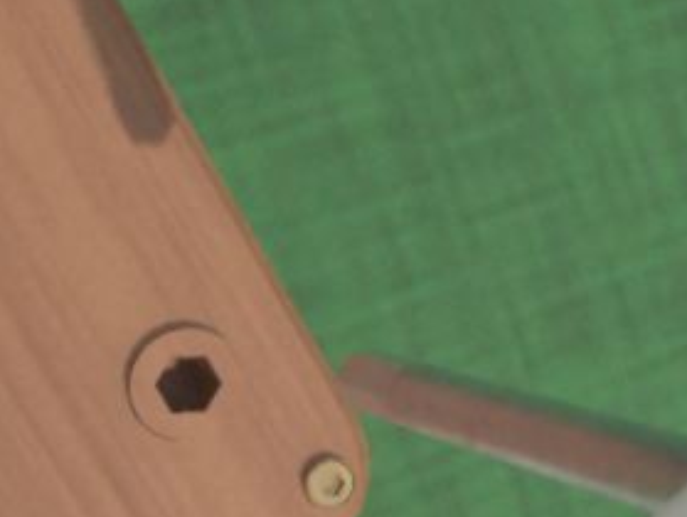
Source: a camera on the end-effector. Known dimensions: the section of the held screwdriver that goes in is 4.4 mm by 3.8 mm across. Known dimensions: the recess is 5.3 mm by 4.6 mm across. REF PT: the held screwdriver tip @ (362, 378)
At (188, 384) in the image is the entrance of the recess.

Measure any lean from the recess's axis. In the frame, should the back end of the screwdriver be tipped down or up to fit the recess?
up

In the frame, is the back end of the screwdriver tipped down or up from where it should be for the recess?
down

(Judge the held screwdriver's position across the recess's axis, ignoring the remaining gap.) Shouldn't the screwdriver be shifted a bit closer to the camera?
Yes

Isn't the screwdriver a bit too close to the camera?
No

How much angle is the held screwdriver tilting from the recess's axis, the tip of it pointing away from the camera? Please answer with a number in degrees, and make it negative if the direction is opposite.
-1

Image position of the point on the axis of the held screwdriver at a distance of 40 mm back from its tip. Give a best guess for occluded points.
(640, 464)

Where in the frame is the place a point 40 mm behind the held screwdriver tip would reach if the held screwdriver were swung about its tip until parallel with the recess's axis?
(616, 351)

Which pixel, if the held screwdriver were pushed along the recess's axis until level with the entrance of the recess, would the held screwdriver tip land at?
(240, 390)
